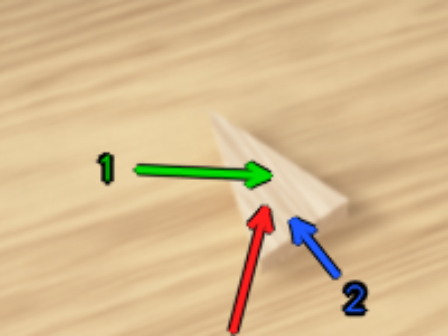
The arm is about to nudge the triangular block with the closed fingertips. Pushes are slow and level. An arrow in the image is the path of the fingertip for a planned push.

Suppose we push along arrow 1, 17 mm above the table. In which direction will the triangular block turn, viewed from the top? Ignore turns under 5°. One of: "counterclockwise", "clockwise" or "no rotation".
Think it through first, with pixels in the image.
The push goes from [138, 169] to [267, 175].
In the image, it goes mostly right.
The center of mass is at [271, 196]. Projected to the push's height, it's at [270, 190].
The push's line passes above the center of mass.
Pushing right, above the center of mass, turns it clockwise.
Answer: clockwise
